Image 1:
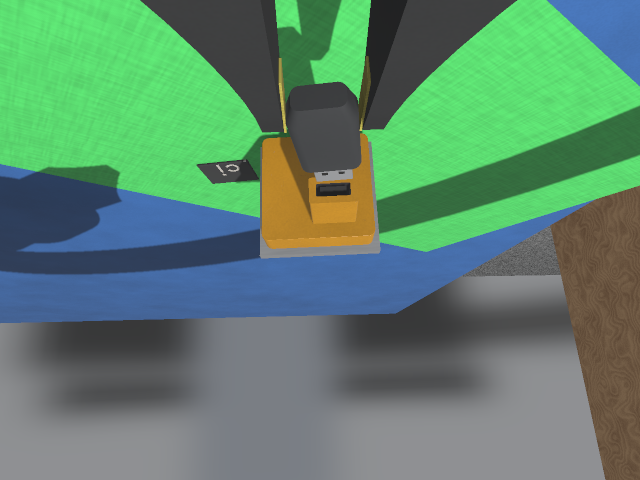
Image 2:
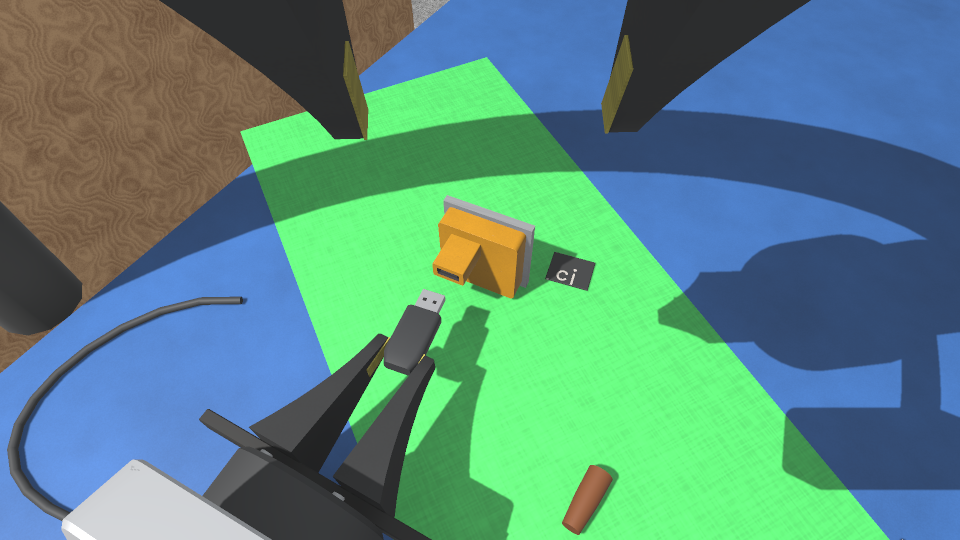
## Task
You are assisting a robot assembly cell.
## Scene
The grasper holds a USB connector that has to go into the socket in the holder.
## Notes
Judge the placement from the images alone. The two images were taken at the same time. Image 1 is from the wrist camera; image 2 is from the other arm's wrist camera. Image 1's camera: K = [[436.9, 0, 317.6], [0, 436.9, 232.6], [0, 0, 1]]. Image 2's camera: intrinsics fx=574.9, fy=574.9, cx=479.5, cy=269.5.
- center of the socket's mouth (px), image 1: [333, 189]
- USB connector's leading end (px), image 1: [334, 174]
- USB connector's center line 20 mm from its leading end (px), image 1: [328, 145]
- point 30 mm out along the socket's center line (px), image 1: [332, 147]
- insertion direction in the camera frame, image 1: [0.04, 0.32, 0.95]
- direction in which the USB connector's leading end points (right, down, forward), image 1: [0.12, 0.28, 0.95]
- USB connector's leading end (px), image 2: [434, 294]
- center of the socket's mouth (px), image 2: [447, 274]
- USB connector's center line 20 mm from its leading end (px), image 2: [418, 326]
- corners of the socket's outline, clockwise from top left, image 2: [436, 267], [458, 276], [459, 281], [437, 273]
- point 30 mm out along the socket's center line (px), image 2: [420, 320]
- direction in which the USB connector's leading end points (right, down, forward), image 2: [0.34, -0.75, 0.57]
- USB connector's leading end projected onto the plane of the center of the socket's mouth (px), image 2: [447, 273]
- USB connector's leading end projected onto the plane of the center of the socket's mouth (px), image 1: [334, 191]
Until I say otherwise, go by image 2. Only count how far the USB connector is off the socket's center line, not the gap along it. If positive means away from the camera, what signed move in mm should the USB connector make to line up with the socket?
+1 mm
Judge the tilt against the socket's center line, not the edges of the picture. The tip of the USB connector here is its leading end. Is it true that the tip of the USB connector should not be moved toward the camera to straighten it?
No
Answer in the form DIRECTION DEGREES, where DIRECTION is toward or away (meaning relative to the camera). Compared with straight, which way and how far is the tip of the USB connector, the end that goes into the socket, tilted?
away 3.3
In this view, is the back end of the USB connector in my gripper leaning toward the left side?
No
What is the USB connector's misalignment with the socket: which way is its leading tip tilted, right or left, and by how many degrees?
Left, 3.9 degrees
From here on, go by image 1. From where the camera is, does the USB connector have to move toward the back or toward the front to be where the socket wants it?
back
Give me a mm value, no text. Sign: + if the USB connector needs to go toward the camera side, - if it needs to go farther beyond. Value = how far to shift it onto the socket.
-1
